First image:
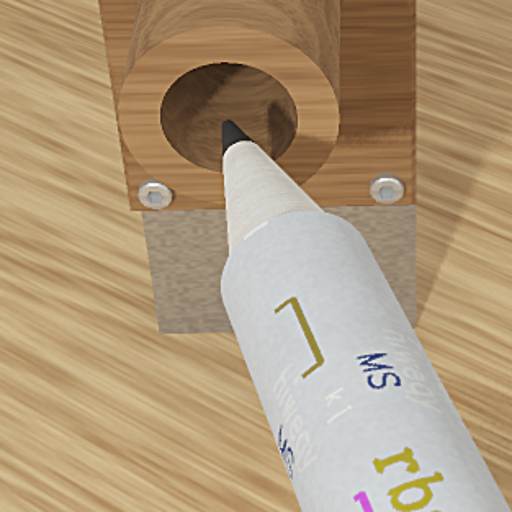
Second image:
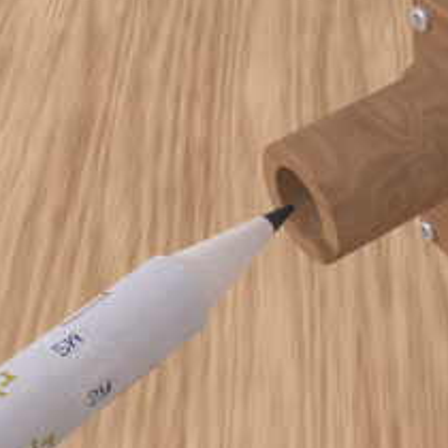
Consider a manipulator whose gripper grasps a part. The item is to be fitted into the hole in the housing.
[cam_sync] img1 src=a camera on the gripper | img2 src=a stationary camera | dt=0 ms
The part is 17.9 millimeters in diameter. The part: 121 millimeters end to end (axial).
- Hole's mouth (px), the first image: [229, 119]
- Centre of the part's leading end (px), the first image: [227, 125]
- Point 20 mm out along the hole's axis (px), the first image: [219, 213]
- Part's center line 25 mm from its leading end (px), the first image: [272, 223]
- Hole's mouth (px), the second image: [298, 204]
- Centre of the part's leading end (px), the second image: [291, 207]
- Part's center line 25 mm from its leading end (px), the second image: [215, 264]
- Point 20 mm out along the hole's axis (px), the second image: [222, 244]
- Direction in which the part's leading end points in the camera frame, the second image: [0.63, -0.42, 0.66]
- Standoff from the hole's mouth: 0.19 cm
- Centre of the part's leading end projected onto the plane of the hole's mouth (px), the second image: [298, 203]
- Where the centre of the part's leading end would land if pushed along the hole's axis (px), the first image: [228, 117]

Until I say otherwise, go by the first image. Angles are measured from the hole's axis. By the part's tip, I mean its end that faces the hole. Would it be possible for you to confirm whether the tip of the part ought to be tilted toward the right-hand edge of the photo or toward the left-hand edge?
It ought to be tilted toward the right-hand edge.

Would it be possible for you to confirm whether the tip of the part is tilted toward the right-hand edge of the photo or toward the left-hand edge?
It is tilted toward the left-hand edge.

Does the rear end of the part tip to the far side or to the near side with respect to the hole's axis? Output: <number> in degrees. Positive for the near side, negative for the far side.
9

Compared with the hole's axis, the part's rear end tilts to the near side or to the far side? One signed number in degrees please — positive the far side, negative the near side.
-9
